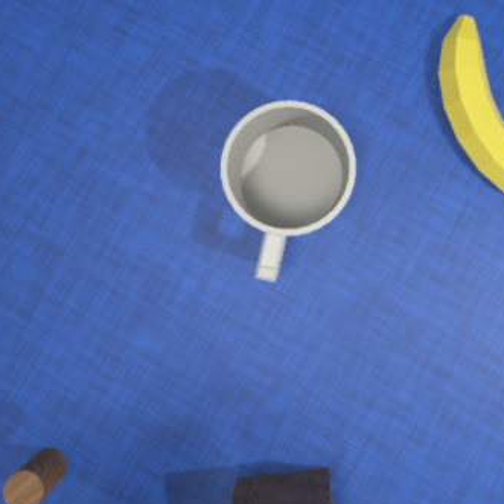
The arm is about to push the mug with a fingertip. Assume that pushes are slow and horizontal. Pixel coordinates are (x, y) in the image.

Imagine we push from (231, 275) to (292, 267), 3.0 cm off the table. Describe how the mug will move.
It slides, and turns counterclockwise by about 20° (seen from above).

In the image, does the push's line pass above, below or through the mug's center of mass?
Below it

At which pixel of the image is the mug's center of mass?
(288, 181)

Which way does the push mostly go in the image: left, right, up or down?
right
